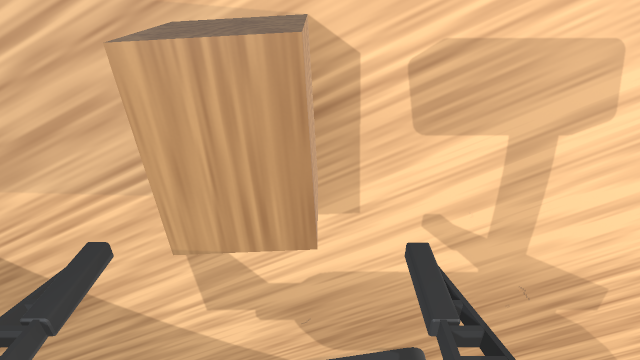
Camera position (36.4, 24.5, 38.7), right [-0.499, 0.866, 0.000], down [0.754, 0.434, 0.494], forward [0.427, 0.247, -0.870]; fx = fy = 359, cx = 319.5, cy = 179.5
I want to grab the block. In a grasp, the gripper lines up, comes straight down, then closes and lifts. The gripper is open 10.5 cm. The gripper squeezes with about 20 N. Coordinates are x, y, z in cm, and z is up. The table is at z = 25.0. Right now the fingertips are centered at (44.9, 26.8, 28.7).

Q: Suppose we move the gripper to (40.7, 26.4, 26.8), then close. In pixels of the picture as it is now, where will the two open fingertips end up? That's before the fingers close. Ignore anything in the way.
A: (157, 128) and (456, 128)

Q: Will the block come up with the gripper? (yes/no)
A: yes
